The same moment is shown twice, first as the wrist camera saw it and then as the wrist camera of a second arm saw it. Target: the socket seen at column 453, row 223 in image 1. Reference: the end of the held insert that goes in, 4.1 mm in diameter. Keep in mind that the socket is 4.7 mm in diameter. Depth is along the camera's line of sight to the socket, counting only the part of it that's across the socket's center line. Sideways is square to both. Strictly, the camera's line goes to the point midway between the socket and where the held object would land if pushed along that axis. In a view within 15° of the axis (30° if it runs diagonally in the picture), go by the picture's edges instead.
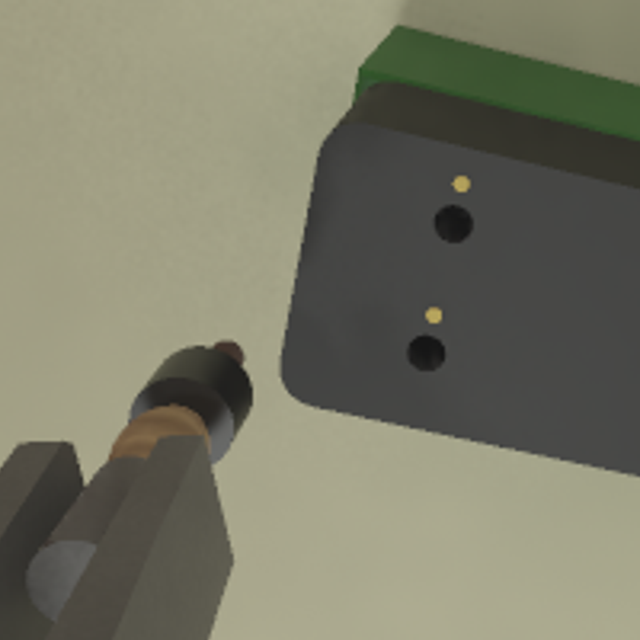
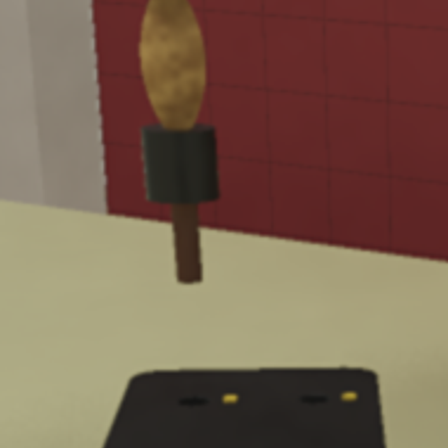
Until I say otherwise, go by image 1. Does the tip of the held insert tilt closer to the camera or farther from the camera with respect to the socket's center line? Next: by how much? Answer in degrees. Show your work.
Tip at (227, 355)
20 mm back along its center line: (189, 412)
If it were straight, that would be at (189, 410)
The difference has a component of 2.2 px farther from the camera
At about 8.41 px/mm, that's 2.2 / 8.41 = 0.3 mm
Its back end leans asin(0.3 / 20) = 1° that way, so its tip points closer to the camera
So: 1 deg closer
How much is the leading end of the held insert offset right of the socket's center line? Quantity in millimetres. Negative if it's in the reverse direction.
-15.9
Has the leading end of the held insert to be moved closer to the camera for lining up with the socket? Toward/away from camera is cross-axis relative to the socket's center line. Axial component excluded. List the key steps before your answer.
Image 1: tip at (227, 355), socket at (453, 223)
Image 2: tip at (190, 281), socket at (314, 398)
Let g be the gap along the axis, d the offset away from image 1's camera, and s the offset to the right in image 1
s ≈ -15.9 mm
In image 1 it looks 25.0 mm out along the axis: 0.25 g + 0.96 d + 0.12 s = 25.0
In image 2 it looks 19.0 mm out along the axis: 0.96 g + 0.09 d - 0.27 s = 19.0
Solving: g = 13.0 mm, d = 24.6 mm
So: Yes
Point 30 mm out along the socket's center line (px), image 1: (428, 287)
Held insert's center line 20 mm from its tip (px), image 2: (180, 154)
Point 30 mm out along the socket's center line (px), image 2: (307, 200)
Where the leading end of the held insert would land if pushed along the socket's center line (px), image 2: (194, 361)
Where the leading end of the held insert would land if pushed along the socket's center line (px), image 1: (248, 324)
